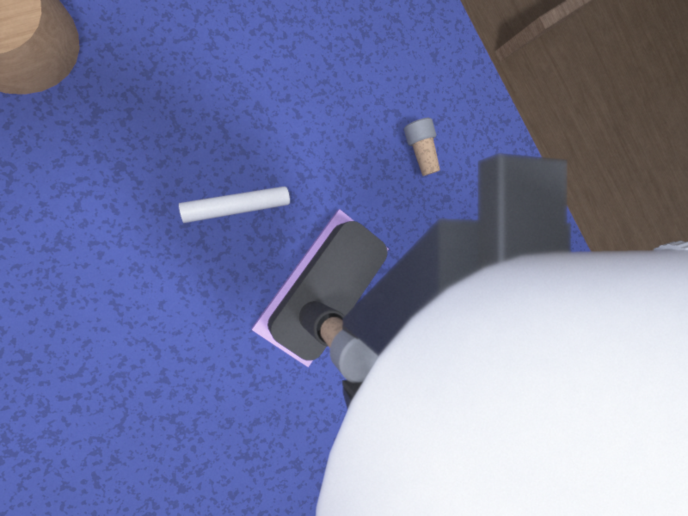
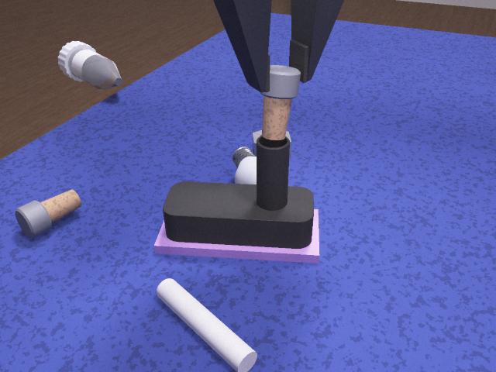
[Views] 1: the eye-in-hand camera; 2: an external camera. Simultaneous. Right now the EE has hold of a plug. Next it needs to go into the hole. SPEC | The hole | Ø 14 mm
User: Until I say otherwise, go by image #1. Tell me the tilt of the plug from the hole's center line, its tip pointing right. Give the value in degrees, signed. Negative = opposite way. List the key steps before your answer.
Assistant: Tip at (332, 329)
30 mm back along its center line: (361, 357)
If it were straight, that would be at (354, 344)
The difference has a component of 6.8 px right
At about 2.6 px/mm, that's 6.8 / 2.6 = 2.6 mm
Its rear end leans asin(2.6 / 30) = 5° that way, so its tip points left
=> -5
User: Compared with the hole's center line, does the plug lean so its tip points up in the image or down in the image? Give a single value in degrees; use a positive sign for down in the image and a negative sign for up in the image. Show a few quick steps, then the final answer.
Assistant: Tip at (332, 329)
30 mm back along its center line: (361, 357)
If it were straight, that would be at (354, 344)
The difference has a component of 13.5 px down in the image
At about 2.74 px/mm, that's 13.5 / 2.74 = 4.9 mm
Its rear end leans asin(4.9 / 30) = 9° that way, so its tip points up in the image
=> -9
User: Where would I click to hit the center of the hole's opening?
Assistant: (331, 328)
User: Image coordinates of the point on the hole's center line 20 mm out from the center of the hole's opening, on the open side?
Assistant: (345, 337)
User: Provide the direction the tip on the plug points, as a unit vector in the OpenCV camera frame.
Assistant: [-0.37, -0.16, 0.91]
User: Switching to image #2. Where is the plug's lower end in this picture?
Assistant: (273, 136)
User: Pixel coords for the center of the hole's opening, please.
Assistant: (273, 140)
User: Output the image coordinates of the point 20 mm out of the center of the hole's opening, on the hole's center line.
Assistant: (273, 102)
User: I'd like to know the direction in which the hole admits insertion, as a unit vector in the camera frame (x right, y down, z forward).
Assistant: [0.01, 0.83, 0.55]
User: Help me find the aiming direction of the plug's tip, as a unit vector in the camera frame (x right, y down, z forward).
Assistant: [-0.09, 0.91, 0.41]
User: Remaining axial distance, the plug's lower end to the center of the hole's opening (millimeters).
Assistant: 2.5 mm
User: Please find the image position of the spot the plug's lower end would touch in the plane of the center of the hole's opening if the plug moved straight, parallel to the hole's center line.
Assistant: (273, 140)
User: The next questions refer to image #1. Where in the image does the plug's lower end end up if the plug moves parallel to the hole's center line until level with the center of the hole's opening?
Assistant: (331, 328)
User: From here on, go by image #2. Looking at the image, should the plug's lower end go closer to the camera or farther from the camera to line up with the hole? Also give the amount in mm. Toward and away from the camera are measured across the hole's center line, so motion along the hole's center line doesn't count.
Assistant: Farther, 0.2 mm
